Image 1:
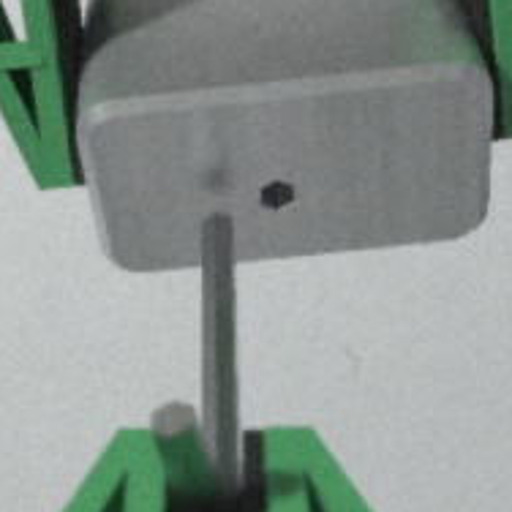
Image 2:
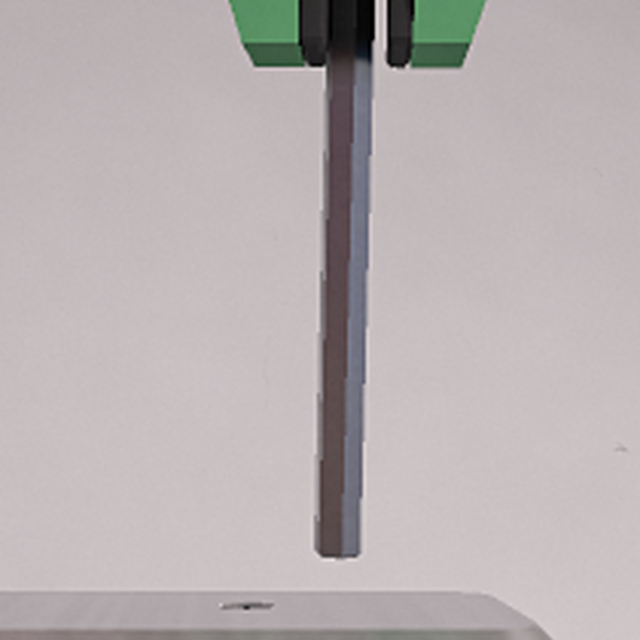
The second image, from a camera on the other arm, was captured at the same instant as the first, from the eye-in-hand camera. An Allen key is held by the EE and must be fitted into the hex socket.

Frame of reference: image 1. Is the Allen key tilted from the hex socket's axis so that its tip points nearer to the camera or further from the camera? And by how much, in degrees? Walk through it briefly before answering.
Tip at (218, 223)
30 mm back along its center line: (221, 443)
If it were straight, that would be at (233, 468)
The difference has a component of 24.0 px nearer to the camera
At about 7.92 px/mm, that's 24.0 / 7.92 = 3.0 mm
Its tail end leans asin(3.0 / 30) = 6° that way, so its tip points further from the camera
Answer: further, 6°
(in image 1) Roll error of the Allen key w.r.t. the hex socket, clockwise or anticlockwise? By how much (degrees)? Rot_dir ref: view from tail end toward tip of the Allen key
anticlockwise, 7°
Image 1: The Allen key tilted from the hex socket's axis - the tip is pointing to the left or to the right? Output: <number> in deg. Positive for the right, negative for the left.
1
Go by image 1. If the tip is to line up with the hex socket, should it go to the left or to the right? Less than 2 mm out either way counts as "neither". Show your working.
Tip at (218, 223), hex socket at (277, 196)
Gap along the axis ≈ 3.4 mm
Pushed straight in, it lands at (216, 201)
Its miss has a component of 61.1 px to the left
Scale that way ≈ 9.87 px/mm
Offset = 61.1 / 9.87 = 6.2 mm
Answer: right
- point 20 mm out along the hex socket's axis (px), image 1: (295, 340)
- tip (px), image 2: (336, 555)
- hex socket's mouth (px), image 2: (246, 605)
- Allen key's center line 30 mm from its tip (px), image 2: (348, 112)
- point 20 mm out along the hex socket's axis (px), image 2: (245, 313)
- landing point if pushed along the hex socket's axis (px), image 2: (337, 605)
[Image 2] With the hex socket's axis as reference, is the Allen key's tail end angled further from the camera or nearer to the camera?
nearer
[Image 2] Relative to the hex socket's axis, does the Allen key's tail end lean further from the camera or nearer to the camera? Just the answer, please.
nearer
